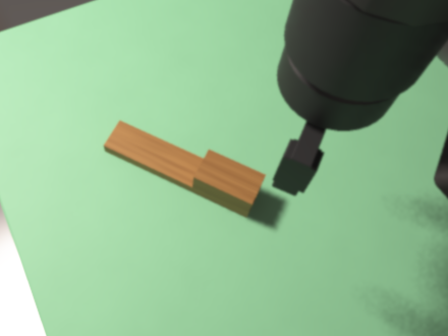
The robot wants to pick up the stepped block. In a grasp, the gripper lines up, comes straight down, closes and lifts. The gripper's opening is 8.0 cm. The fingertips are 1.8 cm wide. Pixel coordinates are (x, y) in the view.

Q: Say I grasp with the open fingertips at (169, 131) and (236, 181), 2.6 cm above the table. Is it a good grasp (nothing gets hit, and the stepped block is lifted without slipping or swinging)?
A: No.
